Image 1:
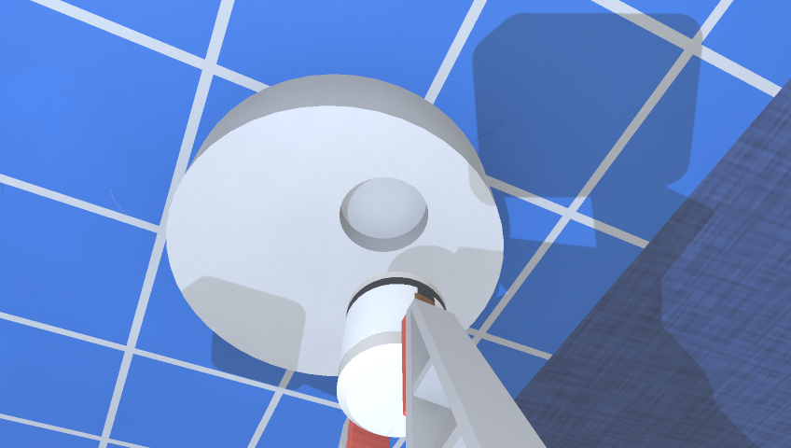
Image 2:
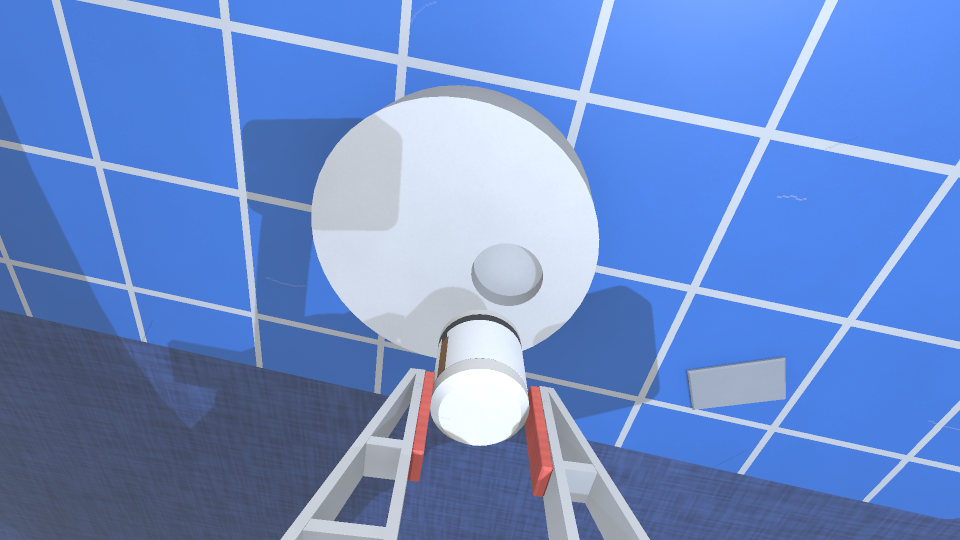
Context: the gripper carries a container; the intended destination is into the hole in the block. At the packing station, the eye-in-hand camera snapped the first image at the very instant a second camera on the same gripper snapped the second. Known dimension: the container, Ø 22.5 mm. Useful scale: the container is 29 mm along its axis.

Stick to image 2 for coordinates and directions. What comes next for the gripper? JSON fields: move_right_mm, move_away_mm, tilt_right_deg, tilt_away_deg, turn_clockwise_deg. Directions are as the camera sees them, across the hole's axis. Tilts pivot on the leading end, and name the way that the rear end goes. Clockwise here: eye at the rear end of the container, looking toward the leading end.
{"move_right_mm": 4.5, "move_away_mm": -4.6, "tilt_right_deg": -7, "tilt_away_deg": 5, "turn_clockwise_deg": 0}
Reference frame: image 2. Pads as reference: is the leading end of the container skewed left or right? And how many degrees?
0.0 deg
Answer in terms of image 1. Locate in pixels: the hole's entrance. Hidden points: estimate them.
(383, 216)
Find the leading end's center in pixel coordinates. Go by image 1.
(396, 309)
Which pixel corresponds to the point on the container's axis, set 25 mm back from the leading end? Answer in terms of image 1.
(396, 385)
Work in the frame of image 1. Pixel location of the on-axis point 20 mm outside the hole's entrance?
(384, 261)
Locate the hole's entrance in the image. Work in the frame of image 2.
(506, 275)
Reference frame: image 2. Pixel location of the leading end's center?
(479, 340)
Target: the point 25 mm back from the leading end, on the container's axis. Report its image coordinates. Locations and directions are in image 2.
(479, 402)
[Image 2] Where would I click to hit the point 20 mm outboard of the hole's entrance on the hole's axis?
(501, 309)
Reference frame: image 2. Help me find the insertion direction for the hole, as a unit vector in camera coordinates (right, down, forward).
[0.13, -0.49, 0.86]
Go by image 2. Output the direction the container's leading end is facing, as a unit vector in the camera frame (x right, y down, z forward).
[0.00, -0.43, 0.90]
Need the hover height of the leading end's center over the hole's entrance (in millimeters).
30.2 mm
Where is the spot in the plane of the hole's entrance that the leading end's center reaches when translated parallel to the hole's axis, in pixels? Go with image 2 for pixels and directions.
(491, 285)
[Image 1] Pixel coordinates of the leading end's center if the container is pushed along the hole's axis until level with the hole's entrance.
(393, 234)
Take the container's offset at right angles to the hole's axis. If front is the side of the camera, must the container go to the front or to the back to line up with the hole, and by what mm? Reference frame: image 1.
To the front, 6.0 mm.
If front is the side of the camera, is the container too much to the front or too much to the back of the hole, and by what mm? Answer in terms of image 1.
Too much to the back, 6.0 mm.
